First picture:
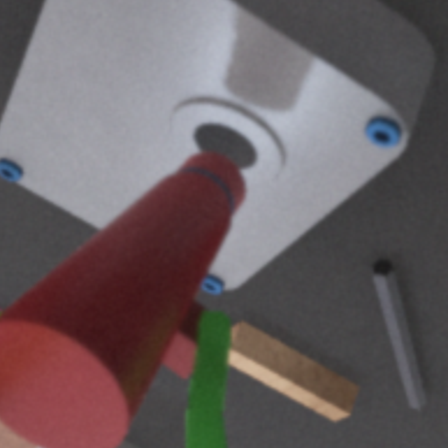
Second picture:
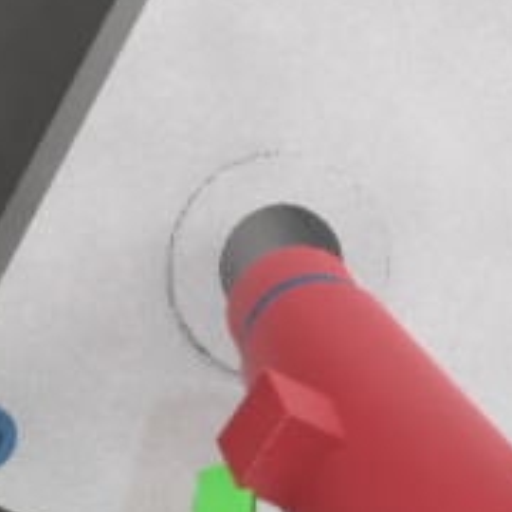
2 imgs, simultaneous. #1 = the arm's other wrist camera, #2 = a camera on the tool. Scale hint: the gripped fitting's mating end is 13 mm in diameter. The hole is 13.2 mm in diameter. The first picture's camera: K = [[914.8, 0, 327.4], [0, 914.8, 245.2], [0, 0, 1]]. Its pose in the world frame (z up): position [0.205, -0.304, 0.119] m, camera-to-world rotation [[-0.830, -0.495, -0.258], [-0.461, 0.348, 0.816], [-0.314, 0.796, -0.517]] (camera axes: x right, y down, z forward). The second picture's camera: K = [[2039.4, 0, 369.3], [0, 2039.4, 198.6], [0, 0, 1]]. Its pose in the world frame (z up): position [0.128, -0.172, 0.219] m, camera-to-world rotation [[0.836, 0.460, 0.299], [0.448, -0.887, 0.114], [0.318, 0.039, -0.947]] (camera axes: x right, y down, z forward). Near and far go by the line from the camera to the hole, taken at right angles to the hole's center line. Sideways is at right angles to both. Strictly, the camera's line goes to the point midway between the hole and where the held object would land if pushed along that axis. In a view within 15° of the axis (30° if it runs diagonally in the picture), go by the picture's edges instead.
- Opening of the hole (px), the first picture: (225, 146)
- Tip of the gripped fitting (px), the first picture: (214, 181)
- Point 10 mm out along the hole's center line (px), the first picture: (205, 186)
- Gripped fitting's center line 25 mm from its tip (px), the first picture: (154, 257)
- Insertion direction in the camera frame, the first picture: [0.31, -0.80, 0.52]
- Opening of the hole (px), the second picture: (282, 268)
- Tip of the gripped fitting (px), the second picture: (289, 303)
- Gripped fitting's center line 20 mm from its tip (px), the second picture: (348, 406)
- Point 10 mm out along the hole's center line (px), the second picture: (310, 275)
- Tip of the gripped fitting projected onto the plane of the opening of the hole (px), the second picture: (261, 295)
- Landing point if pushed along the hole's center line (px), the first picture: (235, 140)

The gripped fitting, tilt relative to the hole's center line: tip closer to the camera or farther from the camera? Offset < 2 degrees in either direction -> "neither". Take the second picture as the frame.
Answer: Closer

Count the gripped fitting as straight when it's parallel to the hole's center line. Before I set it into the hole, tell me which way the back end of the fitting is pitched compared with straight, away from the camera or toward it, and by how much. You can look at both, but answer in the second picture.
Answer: Away from the camera by 6.6°

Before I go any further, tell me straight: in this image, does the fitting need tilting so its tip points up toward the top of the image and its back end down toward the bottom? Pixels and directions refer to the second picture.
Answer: No

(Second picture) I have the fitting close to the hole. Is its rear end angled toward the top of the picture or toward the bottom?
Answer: Bottom

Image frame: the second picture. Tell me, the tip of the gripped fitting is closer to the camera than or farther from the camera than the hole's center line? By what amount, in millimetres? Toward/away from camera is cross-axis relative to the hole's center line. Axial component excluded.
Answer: 1.3 mm closer

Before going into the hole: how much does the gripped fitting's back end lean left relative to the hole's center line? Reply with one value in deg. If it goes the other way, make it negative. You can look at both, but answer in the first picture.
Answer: +7.4

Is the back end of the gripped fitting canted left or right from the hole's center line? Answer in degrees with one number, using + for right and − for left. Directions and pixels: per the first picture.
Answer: -7.4
